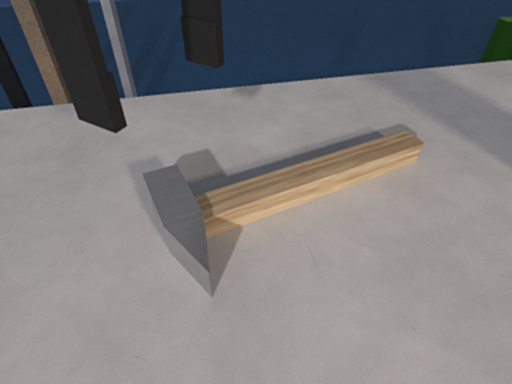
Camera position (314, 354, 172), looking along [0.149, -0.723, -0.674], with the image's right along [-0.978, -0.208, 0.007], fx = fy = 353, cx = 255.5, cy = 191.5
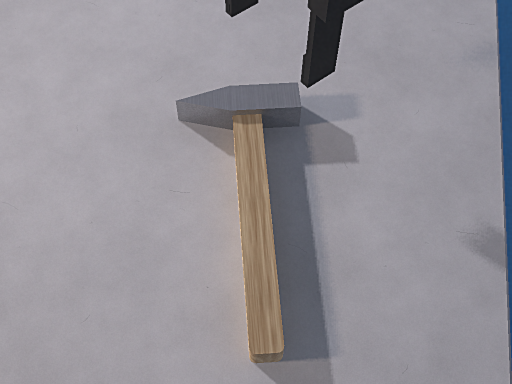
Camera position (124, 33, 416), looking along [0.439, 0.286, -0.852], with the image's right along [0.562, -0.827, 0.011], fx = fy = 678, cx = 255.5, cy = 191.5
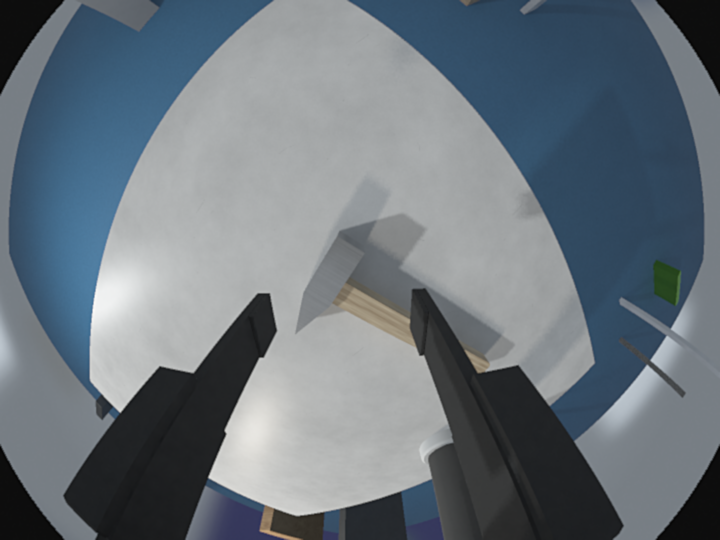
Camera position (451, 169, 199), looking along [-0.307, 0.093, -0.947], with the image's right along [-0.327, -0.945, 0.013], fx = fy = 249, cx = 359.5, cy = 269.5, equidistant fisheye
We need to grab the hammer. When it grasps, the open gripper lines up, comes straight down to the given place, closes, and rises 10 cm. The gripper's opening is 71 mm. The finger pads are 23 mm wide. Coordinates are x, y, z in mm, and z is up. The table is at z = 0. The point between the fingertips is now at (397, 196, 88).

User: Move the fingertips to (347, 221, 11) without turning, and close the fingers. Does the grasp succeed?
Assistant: No

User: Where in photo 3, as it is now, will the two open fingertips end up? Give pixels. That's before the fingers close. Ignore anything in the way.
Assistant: (300, 325) and (379, 324)

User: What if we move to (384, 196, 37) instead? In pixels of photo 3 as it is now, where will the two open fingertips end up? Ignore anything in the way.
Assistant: (302, 294) and (400, 291)

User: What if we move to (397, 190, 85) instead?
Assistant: (285, 306) and (420, 302)

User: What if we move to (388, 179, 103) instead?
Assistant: (302, 334) and (452, 327)

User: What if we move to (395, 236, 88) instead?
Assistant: (221, 332) and (339, 334)
